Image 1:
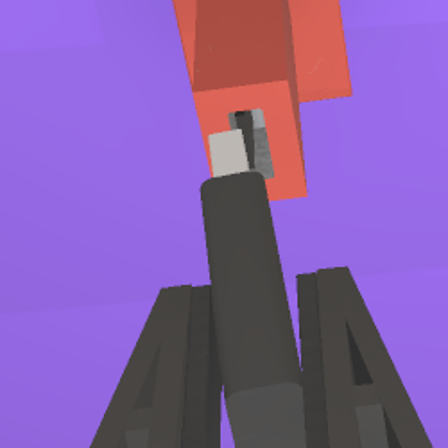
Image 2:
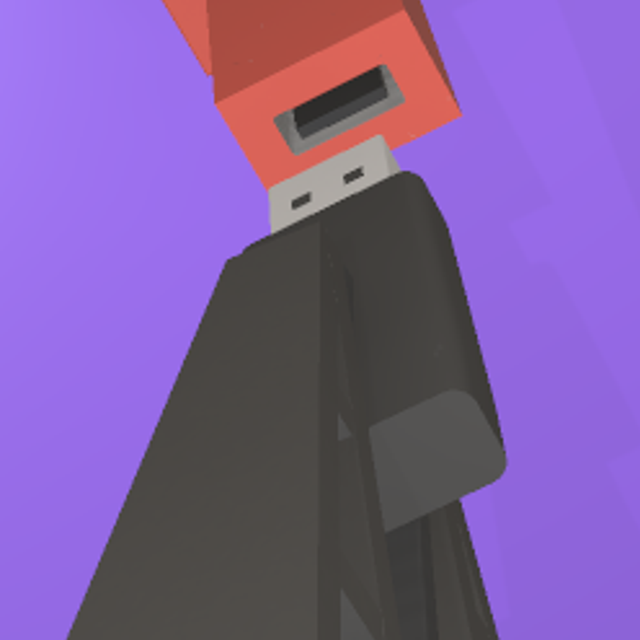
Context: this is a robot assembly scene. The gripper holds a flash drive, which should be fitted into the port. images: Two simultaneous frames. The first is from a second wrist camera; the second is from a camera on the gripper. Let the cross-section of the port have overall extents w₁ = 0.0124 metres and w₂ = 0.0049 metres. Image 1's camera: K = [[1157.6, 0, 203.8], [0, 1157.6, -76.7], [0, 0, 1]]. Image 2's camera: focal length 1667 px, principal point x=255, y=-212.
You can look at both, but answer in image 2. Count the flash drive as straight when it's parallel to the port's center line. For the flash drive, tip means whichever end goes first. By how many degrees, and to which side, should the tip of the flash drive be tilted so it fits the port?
2° to the left
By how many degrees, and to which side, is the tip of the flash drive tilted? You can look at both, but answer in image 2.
2° to the right
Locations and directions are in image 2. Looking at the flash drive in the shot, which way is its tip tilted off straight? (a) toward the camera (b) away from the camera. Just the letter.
b
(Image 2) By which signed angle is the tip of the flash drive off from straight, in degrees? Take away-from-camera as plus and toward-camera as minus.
+5°
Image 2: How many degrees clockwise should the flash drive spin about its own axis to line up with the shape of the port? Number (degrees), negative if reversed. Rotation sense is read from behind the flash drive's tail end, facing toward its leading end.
0
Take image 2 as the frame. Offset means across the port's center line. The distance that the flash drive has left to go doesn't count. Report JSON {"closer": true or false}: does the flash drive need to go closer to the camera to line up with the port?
{"closer": true}
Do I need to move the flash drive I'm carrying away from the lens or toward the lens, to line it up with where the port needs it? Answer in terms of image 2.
I need to move it toward the lens.
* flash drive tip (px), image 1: x=231, y=166
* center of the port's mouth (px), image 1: x=251, y=145
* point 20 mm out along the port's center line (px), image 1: x=254, y=246
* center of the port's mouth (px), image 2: x=339, y=110
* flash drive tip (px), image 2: x=334, y=179
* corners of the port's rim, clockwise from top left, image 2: x=271, y=118, x=385, y=62, x=406, y=101, x=294, y=157
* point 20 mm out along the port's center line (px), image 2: x=365, y=224
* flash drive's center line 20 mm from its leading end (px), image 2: x=350, y=291
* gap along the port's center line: 7.1 mm
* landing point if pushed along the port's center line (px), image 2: x=326, y=141
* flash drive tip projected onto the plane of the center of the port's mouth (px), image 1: x=231, y=133
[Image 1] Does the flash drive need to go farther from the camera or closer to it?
Farther from the camera, by 2.2 mm.
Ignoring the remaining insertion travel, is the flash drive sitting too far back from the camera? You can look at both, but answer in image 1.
No.
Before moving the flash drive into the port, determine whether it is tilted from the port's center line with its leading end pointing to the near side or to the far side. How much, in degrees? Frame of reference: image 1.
1 deg to the far side
